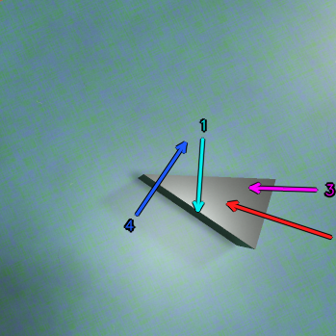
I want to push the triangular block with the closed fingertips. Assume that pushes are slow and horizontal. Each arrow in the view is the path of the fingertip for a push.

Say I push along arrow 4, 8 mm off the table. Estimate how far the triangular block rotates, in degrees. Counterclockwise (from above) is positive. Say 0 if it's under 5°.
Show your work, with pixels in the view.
The push goes from [136, 214] to [184, 143].
In the view, it goes mostly up.
The center of mass is at [216, 201].
The push's line passes left of the center of mass.
Pushing up, left of the center of mass, turns it clockwise.
Answer: -51
